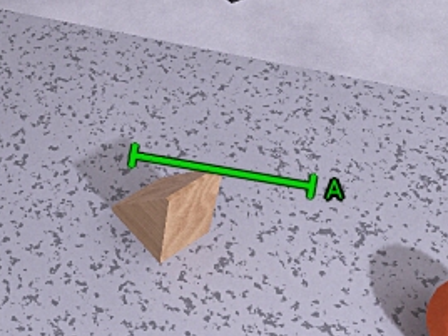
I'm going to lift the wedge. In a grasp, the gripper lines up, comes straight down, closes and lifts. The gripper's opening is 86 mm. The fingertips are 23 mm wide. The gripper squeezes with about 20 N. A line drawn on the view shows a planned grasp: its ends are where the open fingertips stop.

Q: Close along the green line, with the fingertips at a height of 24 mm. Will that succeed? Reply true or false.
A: false
